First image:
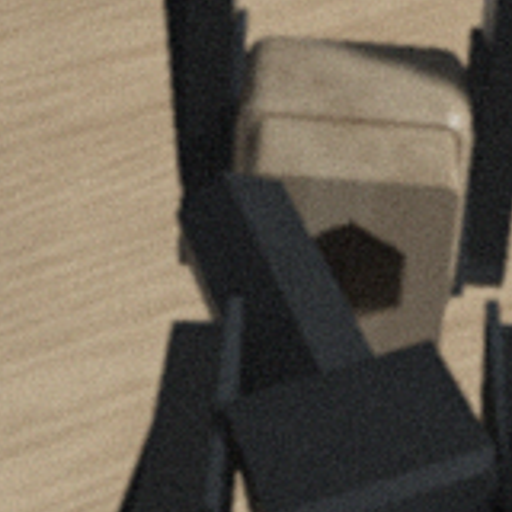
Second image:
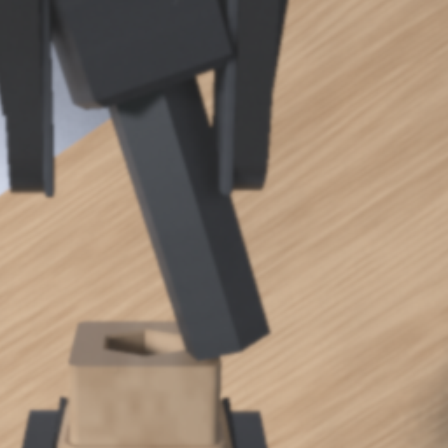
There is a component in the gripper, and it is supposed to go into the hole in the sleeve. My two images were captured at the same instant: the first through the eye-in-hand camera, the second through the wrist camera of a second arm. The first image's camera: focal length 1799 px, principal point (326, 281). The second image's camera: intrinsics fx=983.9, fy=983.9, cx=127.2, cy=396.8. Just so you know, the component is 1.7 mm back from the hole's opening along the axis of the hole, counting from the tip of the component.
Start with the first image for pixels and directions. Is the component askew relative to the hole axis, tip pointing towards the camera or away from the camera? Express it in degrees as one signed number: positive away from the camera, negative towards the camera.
0
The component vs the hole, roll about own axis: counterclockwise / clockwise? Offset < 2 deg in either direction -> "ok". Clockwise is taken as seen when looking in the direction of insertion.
counterclockwise
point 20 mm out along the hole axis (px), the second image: (145, 176)
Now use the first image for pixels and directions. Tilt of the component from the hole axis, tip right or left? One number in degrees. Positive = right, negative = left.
-18
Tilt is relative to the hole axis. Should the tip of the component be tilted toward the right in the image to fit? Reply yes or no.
yes
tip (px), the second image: (227, 342)
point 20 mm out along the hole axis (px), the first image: (341, 420)
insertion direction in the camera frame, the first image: [0.02, -0.55, 0.84]
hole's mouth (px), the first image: (345, 277)
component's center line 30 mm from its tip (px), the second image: (149, 85)
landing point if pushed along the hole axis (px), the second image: (227, 356)
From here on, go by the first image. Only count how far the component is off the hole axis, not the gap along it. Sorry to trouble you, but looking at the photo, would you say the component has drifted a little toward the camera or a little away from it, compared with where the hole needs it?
toward
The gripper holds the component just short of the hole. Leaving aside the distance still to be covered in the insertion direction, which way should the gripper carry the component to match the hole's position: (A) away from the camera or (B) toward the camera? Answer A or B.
A
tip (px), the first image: (234, 222)
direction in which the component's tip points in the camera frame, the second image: [0.31, 0.90, 0.32]
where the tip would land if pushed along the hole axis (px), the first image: (235, 211)
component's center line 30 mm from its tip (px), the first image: (340, 446)
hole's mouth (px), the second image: (144, 342)
